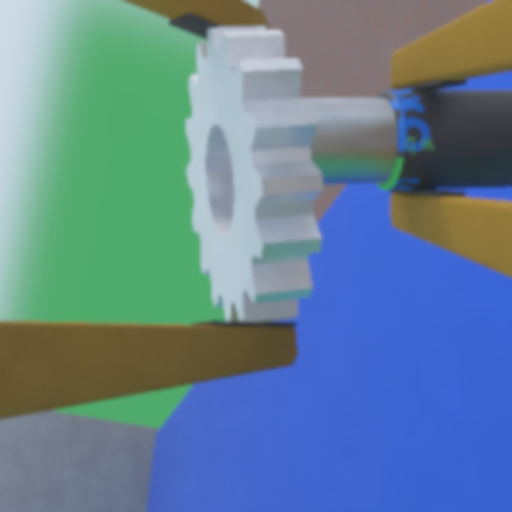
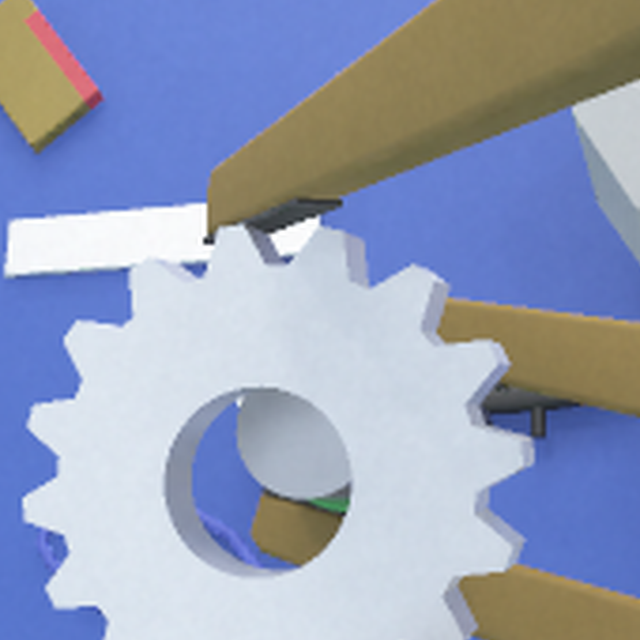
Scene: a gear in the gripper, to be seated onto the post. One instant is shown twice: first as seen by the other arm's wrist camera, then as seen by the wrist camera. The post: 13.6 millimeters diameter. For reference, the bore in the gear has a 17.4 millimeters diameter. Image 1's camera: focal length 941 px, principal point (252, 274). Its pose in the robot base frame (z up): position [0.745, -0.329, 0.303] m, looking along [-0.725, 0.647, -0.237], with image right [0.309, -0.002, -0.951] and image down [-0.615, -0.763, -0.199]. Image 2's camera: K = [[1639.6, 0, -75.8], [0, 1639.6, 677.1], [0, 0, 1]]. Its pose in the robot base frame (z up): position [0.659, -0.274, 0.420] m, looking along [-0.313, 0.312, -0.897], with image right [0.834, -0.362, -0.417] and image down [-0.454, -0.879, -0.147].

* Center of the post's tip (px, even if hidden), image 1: (281, 142)
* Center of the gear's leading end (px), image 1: (271, 176)
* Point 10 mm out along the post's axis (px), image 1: (219, 142)
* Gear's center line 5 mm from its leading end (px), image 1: (241, 178)
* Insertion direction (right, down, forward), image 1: [0.97, -0.05, 0.23]
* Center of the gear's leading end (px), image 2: (279, 479)
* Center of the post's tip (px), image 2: (305, 427)
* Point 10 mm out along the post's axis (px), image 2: (275, 422)
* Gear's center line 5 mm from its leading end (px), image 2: (265, 481)
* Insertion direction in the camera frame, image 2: [0.47, -0.09, 0.88]
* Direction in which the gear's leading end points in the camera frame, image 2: [0.44, -0.15, 0.88]
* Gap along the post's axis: 2 mm
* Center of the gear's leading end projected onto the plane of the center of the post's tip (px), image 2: (284, 479)
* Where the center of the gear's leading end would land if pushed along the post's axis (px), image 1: (281, 175)
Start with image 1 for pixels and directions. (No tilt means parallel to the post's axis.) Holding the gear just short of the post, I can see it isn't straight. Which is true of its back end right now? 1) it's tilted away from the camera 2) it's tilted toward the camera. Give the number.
2
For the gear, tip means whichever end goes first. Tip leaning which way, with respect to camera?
Away from the camera.
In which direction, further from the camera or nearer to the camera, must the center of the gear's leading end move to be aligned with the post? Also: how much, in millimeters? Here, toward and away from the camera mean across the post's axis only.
1 mm nearer
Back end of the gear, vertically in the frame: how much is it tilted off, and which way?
3°, down
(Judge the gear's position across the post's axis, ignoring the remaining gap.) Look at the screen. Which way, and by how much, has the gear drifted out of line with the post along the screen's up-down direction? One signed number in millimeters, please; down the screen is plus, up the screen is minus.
+5 mm
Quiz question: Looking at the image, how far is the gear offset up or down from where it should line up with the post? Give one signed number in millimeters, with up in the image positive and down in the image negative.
-5 mm
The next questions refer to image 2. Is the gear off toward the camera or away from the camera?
away from the camera
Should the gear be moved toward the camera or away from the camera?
toward the camera
